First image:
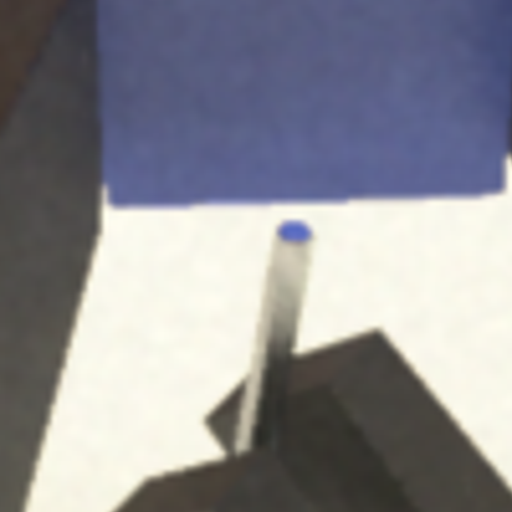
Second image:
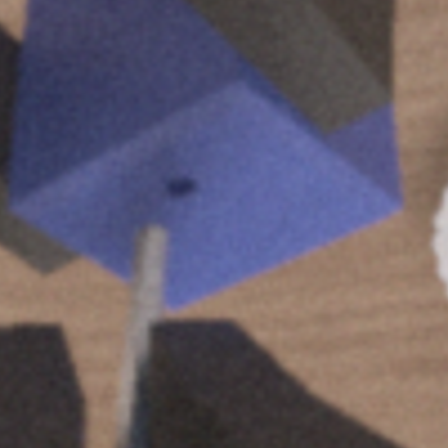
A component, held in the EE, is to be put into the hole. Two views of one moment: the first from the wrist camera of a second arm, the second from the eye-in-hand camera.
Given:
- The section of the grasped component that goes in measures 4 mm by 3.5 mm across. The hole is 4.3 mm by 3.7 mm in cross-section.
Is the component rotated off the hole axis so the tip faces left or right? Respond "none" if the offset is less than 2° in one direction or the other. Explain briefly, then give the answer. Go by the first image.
Tip at (295, 230)
20 mm back along its center line: (265, 394)
If it were straight, that would be at (293, 402)
The difference has a component of 28.2 px left
At about 10.37 px/mm, that's 28.2 / 10.37 = 2.7 mm
Its back end leans asin(2.7 / 20) = 8° that way, so its tip points right
=> right
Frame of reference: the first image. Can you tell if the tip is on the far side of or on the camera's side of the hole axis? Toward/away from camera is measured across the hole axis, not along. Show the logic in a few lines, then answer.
The first image: tip at (295, 230), hole at (314, 157)
The second image: tip at (153, 231), hole at (180, 189)
Let g be the gap along the axis, d the offset away from the first image's camera, and s the offset to the right in the first image
s ≈ -1.6 mm
In the first image it looks 6.7 mm out along the axis: 0.83 g - 0.56 d = 6.7
In the second image it looks 4.7 mm out along the axis: 0.8 g + 0.4 d - 0.45 s = 4.7
Solving: g = 6.3 mm, d = -2.6 mm
=> camera's side
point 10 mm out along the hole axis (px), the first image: (312, 246)
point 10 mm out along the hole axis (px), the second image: (180, 261)
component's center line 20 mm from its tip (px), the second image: (138, 396)
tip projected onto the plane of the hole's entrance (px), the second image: (154, 187)
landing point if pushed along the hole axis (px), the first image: (296, 172)
